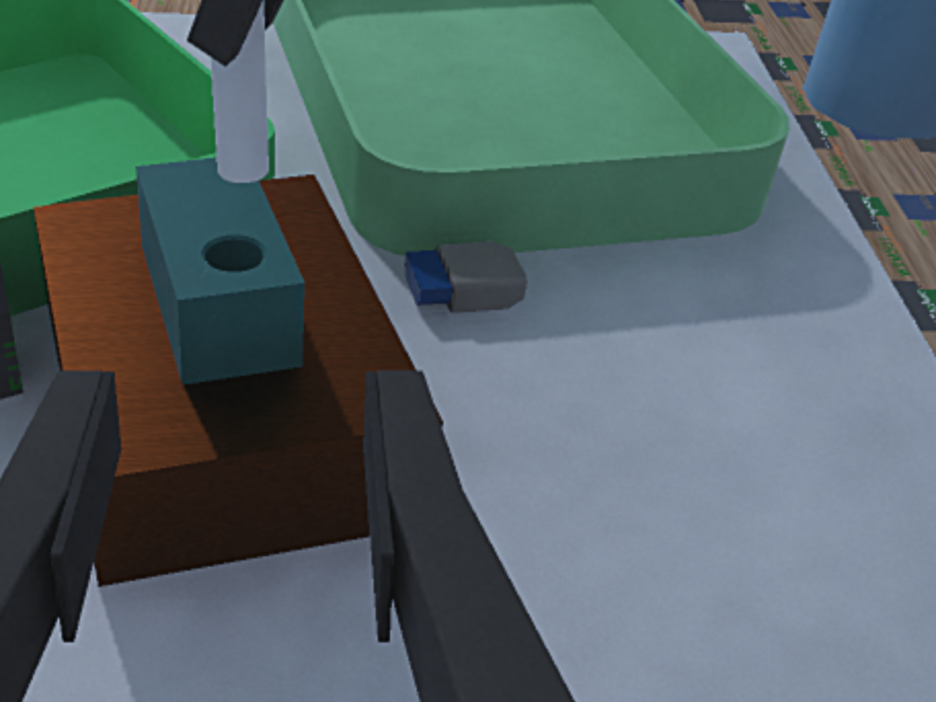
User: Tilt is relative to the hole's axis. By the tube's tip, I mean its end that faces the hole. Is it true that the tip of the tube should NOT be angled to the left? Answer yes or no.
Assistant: no
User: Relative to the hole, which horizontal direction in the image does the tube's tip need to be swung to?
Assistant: Left
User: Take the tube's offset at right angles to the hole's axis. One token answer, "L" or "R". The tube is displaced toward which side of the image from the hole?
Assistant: R
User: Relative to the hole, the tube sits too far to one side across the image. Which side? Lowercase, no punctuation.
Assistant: right
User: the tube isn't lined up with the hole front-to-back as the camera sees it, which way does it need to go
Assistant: forward, toward the camera
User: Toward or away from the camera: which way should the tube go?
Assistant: Toward the camera
